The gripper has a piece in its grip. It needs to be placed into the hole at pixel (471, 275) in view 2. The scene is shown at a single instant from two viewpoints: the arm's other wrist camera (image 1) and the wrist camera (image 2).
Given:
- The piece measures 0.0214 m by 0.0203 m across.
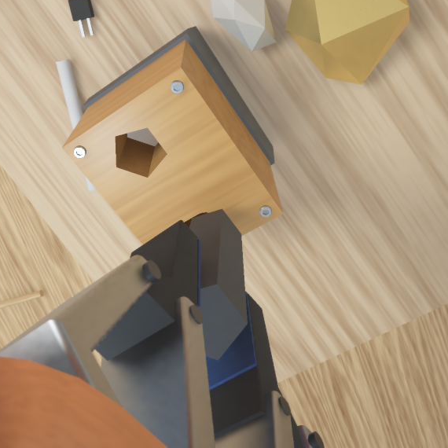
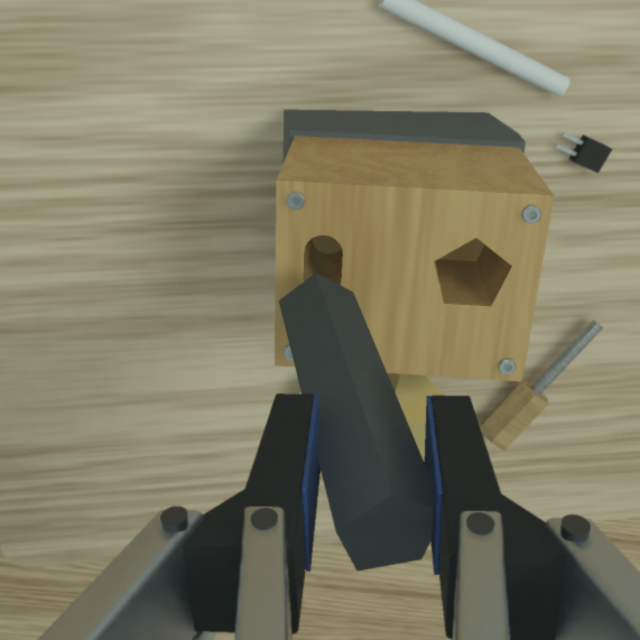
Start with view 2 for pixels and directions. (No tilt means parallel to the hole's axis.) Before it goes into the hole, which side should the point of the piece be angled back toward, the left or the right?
It should be angled back toward the right.
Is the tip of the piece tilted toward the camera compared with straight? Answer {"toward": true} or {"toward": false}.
{"toward": true}
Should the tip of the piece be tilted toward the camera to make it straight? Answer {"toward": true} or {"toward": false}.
{"toward": false}
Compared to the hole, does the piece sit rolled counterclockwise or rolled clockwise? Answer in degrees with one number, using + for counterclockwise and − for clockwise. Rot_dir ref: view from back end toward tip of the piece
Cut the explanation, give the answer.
4
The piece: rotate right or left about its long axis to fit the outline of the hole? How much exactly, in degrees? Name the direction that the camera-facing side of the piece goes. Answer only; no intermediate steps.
4° right
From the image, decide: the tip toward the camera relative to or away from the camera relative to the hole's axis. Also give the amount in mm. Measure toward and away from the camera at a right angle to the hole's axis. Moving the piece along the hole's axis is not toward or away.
2.1 mm away
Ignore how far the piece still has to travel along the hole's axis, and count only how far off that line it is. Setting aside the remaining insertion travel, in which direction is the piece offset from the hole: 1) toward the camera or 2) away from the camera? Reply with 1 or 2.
2
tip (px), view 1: (214, 233)
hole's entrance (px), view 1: (138, 152)
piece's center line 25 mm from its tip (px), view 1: (211, 253)
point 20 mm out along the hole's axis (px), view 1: (132, 174)
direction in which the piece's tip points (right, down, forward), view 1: [0.13, -0.16, 0.98]
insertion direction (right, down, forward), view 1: [0.07, -0.42, 0.90]
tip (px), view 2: (316, 306)
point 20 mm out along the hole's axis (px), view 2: (480, 306)
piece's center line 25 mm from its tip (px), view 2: (334, 360)
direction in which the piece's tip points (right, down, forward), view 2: [-0.19, -0.50, 0.84]
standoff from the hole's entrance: 10.1 mm
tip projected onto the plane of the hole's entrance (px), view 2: (319, 291)
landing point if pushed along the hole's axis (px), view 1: (213, 221)
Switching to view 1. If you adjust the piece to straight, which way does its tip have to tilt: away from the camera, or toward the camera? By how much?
Toward the camera, 15 degrees
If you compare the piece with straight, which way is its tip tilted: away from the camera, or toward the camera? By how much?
Away from the camera, 15 degrees
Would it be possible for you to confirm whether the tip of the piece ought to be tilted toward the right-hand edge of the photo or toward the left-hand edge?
It ought to be tilted toward the left-hand edge.
